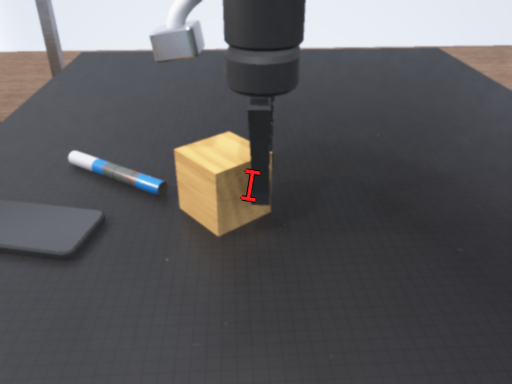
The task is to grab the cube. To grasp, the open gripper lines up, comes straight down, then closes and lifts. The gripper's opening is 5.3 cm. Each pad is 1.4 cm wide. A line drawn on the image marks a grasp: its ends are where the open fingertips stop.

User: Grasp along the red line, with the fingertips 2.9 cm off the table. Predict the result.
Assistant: A finger hits the cube on the way in.
